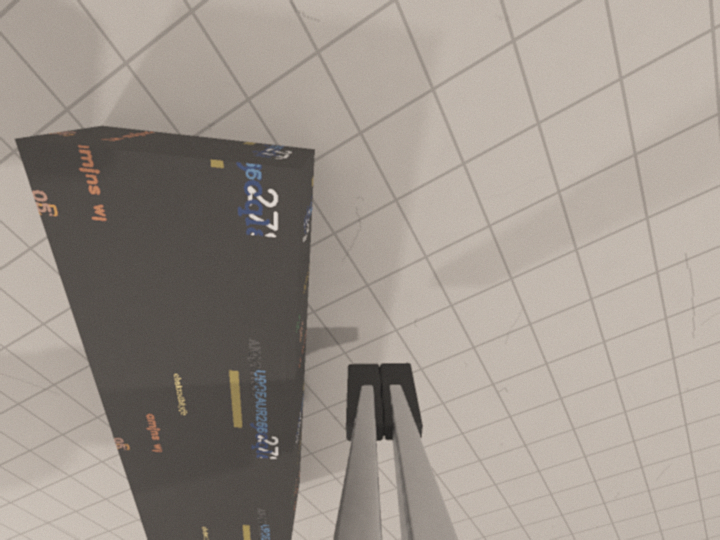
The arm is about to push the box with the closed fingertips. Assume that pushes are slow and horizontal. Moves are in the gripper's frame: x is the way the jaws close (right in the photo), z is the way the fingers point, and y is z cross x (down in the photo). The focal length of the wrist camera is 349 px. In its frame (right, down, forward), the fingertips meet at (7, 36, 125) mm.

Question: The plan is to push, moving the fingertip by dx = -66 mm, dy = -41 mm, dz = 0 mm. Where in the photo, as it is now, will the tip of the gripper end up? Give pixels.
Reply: (164, 272)

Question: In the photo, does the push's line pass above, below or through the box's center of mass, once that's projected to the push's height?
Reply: Above it

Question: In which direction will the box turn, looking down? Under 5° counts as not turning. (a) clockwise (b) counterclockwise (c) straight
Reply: b
